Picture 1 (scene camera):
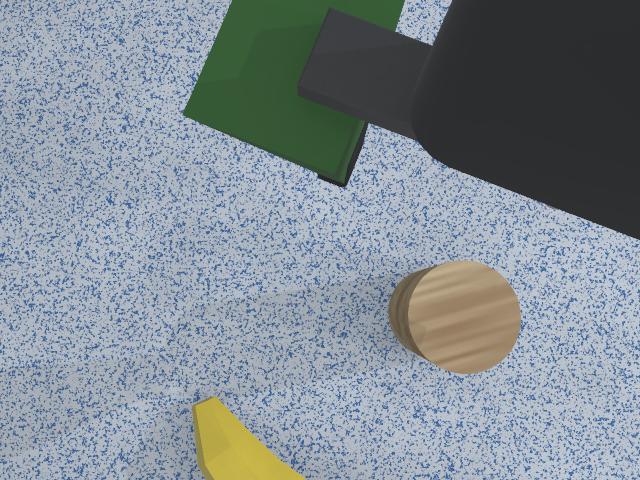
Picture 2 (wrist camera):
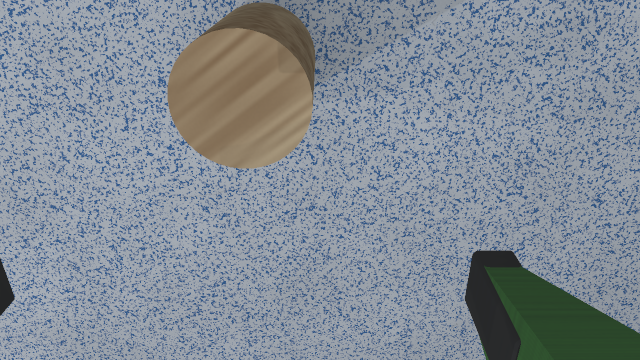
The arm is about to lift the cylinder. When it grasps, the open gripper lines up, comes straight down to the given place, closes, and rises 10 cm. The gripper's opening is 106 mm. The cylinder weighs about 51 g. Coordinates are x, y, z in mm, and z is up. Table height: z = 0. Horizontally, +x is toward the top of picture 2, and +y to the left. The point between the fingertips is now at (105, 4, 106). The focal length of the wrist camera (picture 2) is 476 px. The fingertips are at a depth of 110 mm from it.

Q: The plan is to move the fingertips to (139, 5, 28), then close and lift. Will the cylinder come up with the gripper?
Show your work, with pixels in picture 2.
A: Open fingertips: (108, 51) and (416, 52)
Their height above the table: 28 mm
Way in: clear.
The fingers overlap it by 33 mm from their tips.
Width at the pads: 41 mm
Once gripped, the pads press on it about 5° from head-on.
Weight: about 51 g
Center of mass: (253, 76), 8 mm horizontally from the middle of where it's gripped
The pads can hold that.
Answer: Yes.

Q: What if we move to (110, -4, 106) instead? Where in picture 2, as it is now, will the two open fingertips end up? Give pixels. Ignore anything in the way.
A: (36, 256) and (505, 257)

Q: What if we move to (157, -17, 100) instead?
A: (58, 36) and (604, 37)

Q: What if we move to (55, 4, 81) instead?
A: (99, 347) and (424, 348)

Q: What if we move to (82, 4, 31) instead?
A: (137, 201) and (407, 202)
